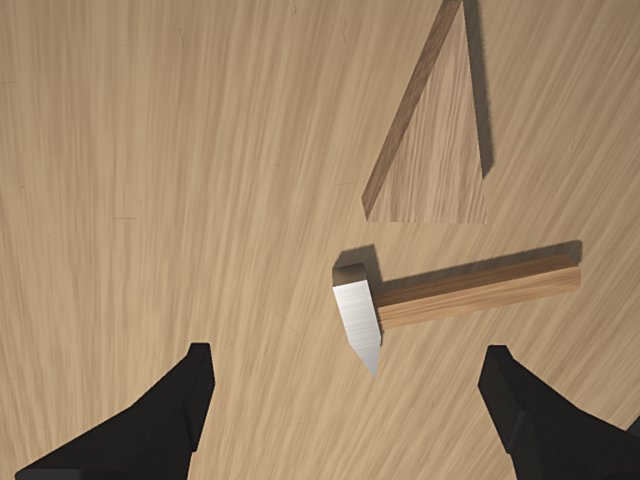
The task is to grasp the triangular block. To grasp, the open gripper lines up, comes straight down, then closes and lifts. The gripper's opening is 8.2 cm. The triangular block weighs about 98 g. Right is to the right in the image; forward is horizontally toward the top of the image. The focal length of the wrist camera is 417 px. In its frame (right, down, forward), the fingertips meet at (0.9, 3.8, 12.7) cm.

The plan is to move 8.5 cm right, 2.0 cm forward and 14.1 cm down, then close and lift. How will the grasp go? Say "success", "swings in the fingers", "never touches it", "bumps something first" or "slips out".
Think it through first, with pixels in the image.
Open fingertips: (410, 159) and (550, 161)
Their height above the table: 3.0 cm
Way in: a finger hits the triangular block at (402, 177).
Answer: bumps something first
